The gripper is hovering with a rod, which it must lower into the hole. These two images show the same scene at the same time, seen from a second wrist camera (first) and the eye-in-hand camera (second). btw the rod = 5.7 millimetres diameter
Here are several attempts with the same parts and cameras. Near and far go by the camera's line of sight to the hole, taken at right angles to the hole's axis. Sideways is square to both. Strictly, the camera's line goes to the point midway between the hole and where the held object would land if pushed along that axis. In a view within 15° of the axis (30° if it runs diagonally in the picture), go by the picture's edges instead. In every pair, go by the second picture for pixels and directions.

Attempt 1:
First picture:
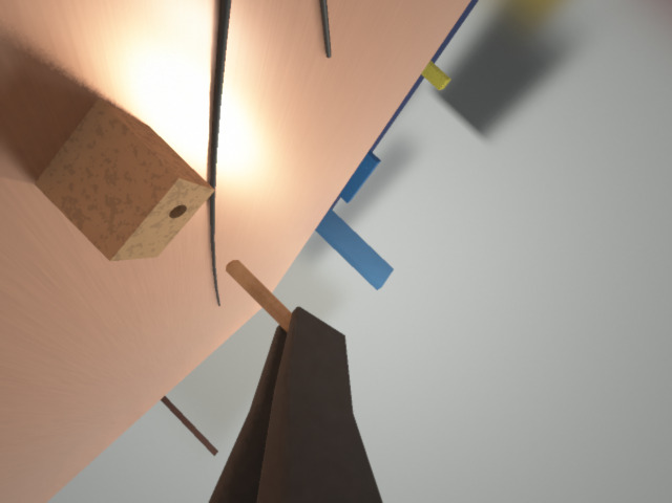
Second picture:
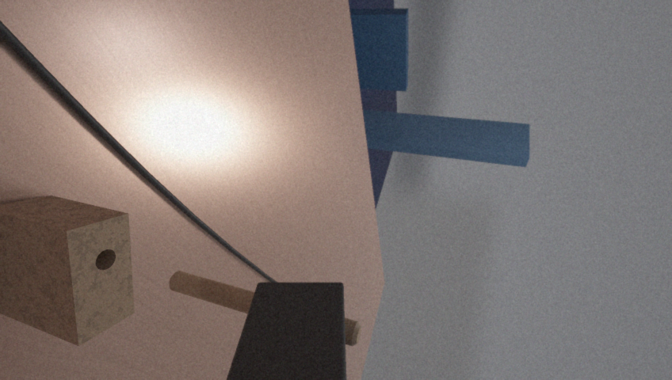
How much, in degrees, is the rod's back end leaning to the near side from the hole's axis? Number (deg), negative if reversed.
0
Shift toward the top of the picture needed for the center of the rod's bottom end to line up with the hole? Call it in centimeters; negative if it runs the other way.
0.00
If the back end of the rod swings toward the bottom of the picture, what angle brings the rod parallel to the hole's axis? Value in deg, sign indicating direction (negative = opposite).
0
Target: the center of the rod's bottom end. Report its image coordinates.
[174, 279]

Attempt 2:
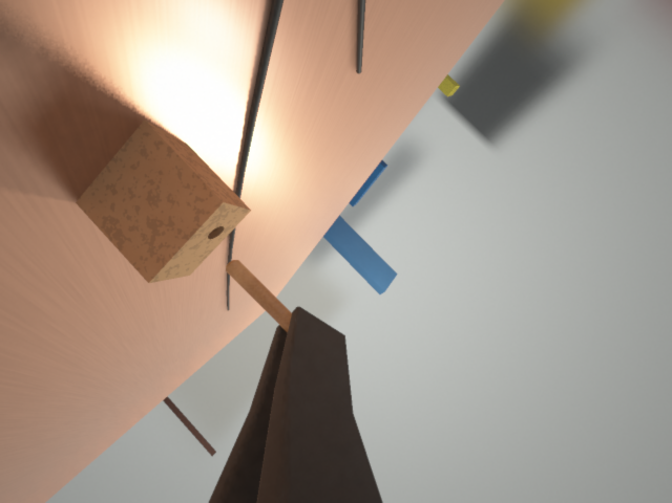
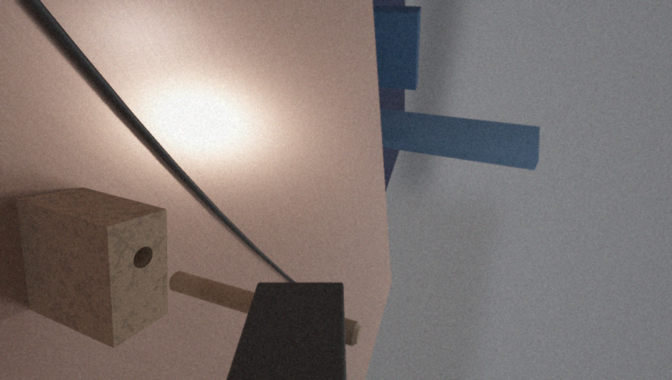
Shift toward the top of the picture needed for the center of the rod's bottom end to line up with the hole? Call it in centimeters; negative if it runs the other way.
0.31
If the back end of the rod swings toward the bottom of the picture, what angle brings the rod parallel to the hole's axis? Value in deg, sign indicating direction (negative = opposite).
2
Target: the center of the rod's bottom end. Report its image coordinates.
[174, 279]

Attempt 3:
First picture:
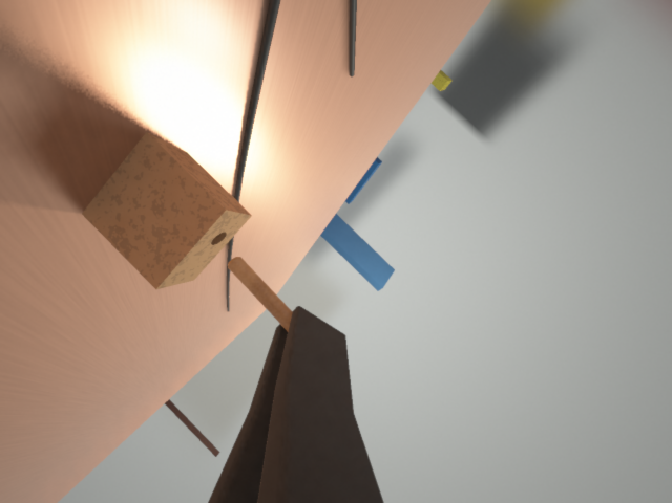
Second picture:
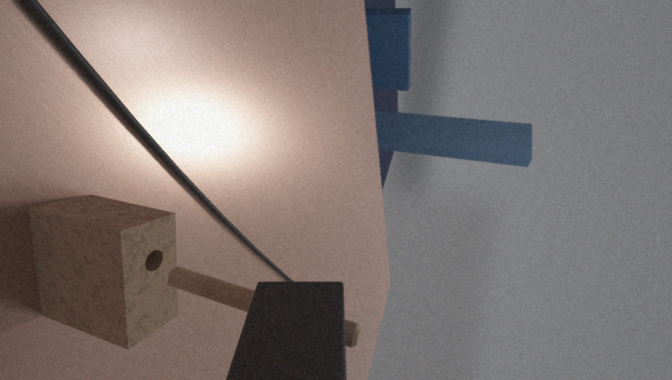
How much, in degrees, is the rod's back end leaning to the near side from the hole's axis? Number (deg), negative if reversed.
-2
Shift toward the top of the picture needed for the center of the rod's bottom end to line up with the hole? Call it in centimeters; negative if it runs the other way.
0.25
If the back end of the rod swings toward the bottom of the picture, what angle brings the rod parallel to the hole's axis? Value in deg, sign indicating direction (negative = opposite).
-2
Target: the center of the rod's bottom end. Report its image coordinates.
[173, 275]

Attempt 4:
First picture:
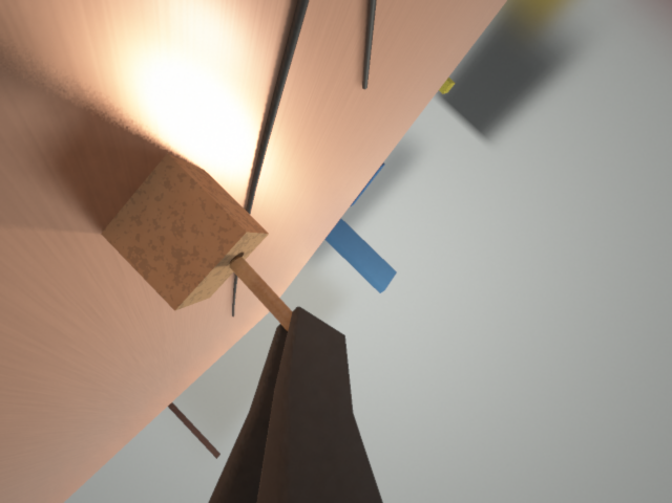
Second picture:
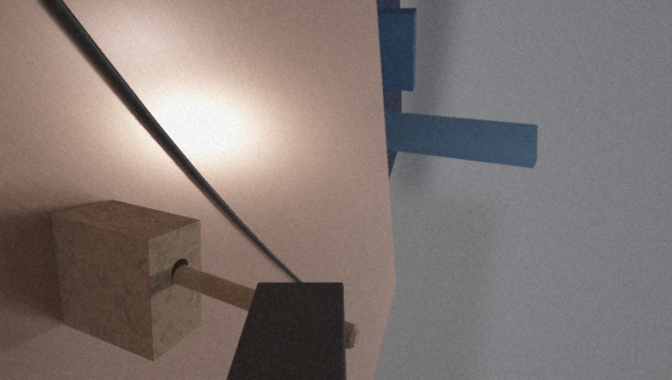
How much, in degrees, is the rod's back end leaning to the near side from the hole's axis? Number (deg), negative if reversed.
1
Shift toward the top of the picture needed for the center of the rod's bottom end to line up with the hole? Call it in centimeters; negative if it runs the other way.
0.12
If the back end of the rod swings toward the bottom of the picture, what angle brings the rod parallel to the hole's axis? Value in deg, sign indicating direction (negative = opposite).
-2
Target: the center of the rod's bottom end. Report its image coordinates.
[178, 273]
